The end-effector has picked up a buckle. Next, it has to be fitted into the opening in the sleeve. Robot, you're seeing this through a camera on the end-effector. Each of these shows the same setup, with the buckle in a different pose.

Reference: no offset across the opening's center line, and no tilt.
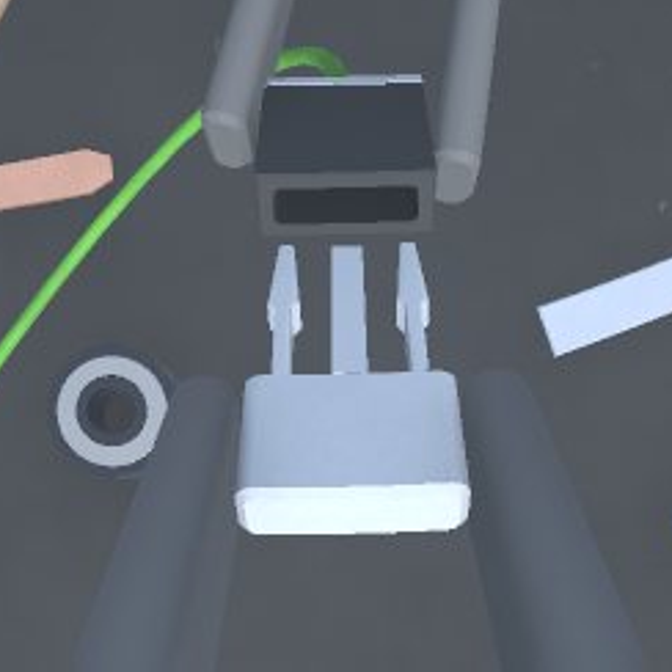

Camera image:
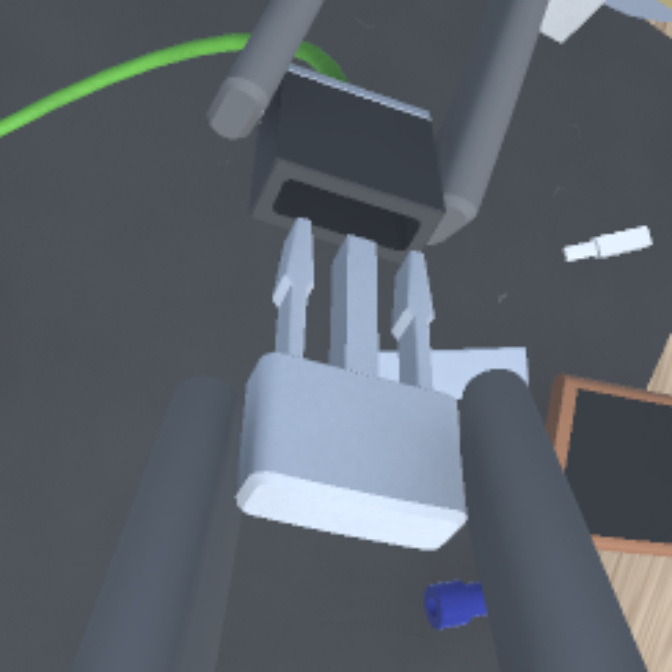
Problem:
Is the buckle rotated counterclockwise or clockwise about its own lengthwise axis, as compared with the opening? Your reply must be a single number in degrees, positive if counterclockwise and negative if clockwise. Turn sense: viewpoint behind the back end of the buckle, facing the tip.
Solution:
1
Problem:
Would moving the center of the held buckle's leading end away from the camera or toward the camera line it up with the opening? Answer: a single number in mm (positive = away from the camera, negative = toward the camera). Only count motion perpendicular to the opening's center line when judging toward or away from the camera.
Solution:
2
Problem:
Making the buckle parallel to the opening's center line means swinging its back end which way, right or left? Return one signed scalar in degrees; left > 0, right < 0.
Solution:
-2
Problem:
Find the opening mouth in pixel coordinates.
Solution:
(347, 216)
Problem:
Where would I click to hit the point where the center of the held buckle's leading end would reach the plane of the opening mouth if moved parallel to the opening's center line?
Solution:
(352, 204)

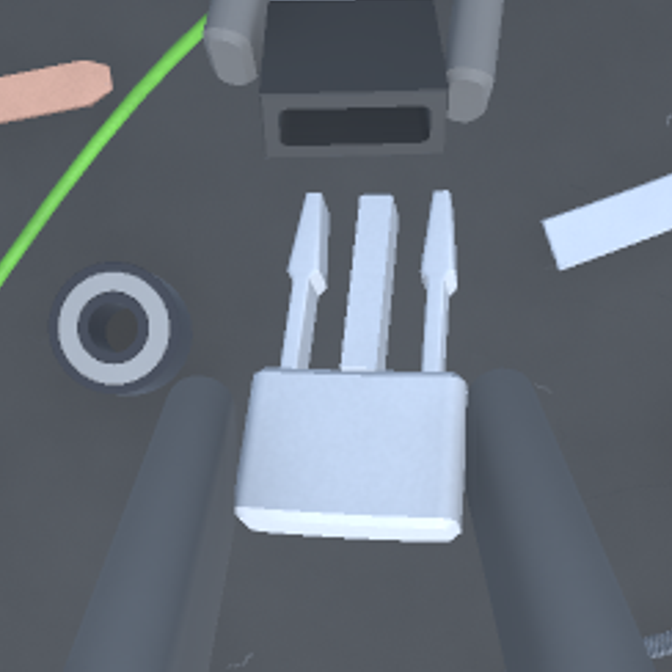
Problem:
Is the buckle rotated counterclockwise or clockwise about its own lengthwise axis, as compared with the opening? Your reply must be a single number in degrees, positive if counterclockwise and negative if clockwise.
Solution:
9
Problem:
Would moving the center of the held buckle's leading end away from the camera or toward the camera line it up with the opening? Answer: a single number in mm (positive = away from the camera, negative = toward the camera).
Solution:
0
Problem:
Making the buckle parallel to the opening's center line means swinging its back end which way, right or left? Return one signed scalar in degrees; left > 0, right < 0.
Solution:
-8
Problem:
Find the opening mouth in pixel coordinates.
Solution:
(354, 126)
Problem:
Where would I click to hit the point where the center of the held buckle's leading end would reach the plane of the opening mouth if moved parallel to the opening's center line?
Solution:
(374, 125)

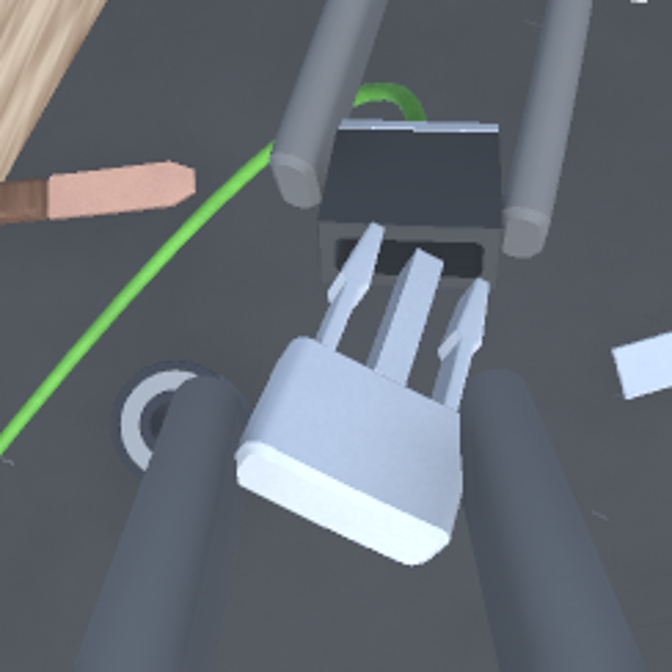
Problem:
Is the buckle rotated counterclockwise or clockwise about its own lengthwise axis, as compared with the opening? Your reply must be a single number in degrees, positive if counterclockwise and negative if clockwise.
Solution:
-26
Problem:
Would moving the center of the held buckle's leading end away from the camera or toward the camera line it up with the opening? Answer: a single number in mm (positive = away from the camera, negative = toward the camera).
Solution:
4
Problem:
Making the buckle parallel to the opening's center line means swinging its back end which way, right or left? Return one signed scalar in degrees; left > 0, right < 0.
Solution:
-9
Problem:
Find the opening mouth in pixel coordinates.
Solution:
(408, 258)
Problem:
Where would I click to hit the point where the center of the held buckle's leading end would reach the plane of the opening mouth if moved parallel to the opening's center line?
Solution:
(424, 236)

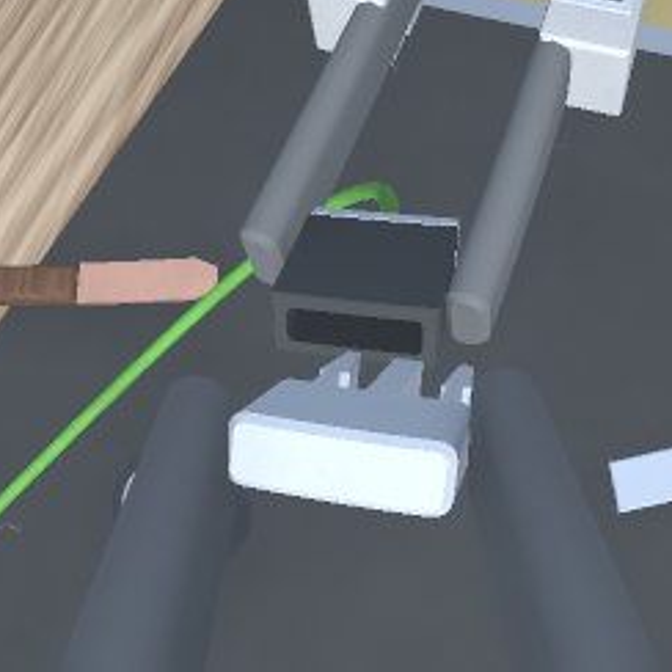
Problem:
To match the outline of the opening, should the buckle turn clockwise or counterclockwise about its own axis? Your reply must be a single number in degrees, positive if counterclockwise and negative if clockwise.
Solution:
0
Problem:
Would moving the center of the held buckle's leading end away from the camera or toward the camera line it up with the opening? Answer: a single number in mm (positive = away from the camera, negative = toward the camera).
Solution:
4
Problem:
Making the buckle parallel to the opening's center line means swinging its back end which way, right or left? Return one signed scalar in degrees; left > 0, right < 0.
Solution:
-8
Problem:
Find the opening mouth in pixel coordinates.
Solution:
(353, 331)
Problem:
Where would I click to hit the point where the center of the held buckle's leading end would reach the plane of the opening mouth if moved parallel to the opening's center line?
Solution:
(419, 329)

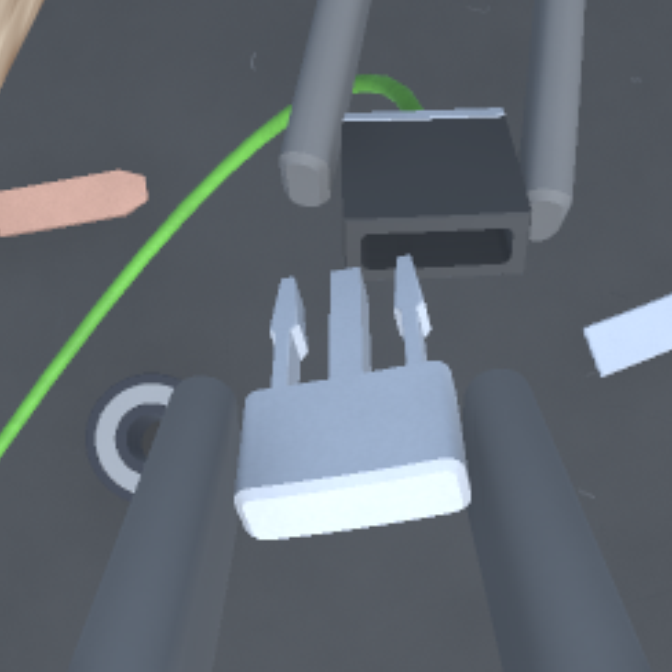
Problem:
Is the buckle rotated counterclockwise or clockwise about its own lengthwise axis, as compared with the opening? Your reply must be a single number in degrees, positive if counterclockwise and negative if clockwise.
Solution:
12
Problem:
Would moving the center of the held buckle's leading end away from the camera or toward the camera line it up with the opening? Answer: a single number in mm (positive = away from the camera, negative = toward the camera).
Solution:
-2
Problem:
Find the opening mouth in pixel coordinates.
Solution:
(437, 249)
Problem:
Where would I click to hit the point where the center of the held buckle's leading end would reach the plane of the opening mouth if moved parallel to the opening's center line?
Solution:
(348, 265)
